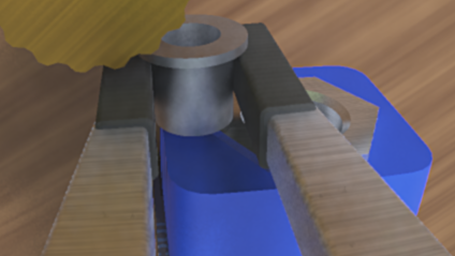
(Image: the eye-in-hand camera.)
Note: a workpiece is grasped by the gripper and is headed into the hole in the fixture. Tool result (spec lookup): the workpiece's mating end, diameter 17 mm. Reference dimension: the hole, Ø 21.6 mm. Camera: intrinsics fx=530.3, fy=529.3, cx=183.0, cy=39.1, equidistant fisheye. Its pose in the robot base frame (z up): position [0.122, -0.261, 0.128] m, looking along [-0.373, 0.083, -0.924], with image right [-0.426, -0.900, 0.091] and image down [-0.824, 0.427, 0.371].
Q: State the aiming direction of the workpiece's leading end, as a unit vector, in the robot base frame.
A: [-0.92, 0.38, -0.02]

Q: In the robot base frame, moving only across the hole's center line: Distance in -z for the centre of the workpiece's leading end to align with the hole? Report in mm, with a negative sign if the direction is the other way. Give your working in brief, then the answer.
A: Move right ≈ 22.3 mm, along [-0.41, -0.88, 0.22]
Move away from the camera ≈ 3.4 mm, along [-0.09, -0.20, -0.98]
z: 22.3 × 0.22 + 3.4 × -0.98 = 1.6 mm
Final answer: -1.6

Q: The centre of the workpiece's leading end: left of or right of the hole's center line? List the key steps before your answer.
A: Leading end at [194, 114], hole at [295, 114]
Gap along the axis ≈ 0.5 mm
Pushed straight in, it lands at [194, 116]
Its miss has a component of 101.7 px left
Scale that way ≈ 4.56 px/mm
Offset = 101.7 / 4.56 = 22.3 mm
Final answer: Left

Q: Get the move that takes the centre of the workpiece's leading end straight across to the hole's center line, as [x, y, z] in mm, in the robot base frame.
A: [-9.5, -20.4, 1.6]

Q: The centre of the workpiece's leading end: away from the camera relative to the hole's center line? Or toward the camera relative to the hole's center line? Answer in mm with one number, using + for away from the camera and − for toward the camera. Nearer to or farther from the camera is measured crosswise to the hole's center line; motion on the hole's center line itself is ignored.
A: -3.4

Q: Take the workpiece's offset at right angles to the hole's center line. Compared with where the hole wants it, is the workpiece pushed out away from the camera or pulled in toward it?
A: Pulled in

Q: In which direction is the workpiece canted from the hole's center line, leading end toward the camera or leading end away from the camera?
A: Away

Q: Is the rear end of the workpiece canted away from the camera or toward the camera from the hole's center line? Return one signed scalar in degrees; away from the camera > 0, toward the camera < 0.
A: -2

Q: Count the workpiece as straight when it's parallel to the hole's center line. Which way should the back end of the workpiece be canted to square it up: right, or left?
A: It should be canted right.

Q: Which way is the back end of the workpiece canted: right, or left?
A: It's canted left.

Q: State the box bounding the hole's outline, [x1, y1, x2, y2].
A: [247, 91, 343, 140]

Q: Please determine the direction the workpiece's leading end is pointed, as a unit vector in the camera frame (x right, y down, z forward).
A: [0.04, 0.92, 0.39]

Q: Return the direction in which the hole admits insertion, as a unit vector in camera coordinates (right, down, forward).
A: [0.01, 0.93, 0.37]

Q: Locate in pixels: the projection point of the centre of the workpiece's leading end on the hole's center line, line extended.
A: [296, 111]
